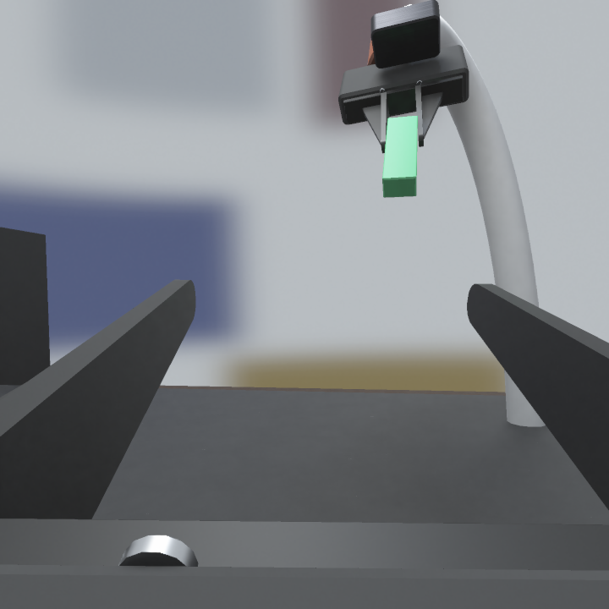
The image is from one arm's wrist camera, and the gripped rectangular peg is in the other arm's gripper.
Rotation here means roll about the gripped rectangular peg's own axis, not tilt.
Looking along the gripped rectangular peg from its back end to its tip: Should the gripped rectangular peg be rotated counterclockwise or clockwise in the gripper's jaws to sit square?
Clockwise
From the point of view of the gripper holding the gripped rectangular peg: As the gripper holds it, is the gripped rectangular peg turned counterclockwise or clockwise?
Counterclockwise
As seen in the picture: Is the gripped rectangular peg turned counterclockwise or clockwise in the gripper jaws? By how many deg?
Clockwise, 5°
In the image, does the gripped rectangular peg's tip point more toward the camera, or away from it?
Toward
